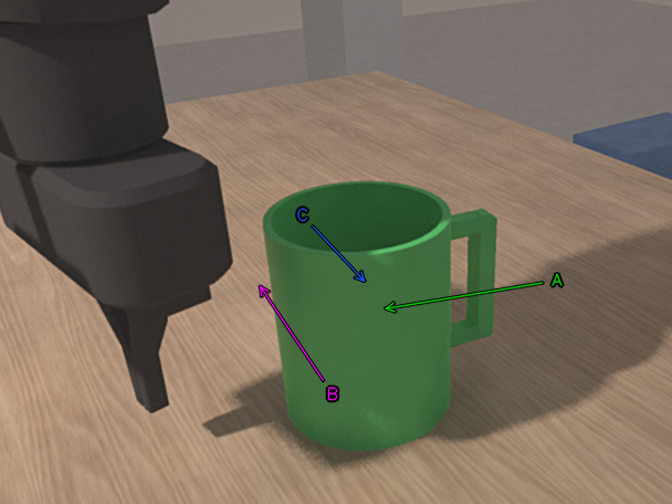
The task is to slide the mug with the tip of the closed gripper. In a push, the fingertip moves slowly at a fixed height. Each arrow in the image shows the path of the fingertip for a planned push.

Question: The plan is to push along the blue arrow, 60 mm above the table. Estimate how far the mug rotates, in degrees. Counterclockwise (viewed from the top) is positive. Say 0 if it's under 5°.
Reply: 0
